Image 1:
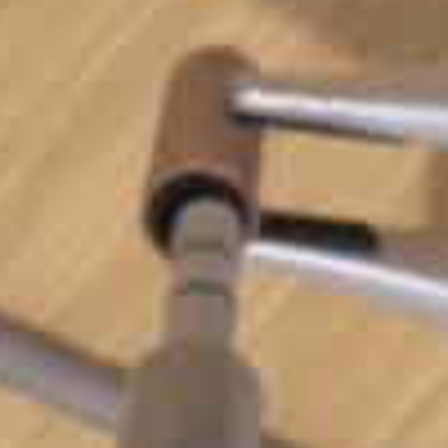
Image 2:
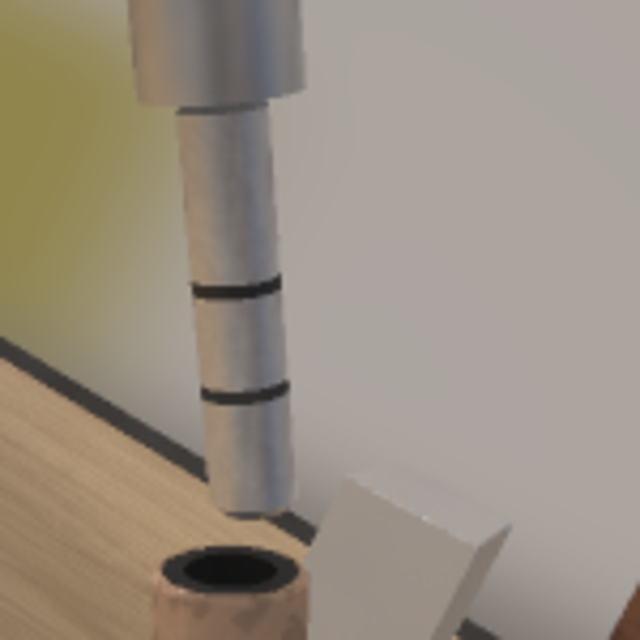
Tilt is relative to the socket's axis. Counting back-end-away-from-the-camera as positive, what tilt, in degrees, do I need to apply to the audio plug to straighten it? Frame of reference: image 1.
-5 degrees
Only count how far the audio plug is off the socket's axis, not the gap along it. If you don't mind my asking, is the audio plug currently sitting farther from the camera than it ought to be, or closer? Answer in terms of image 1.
closer
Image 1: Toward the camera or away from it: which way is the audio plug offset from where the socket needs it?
Toward
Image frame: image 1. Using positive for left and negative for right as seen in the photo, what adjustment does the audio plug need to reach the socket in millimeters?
+1 mm
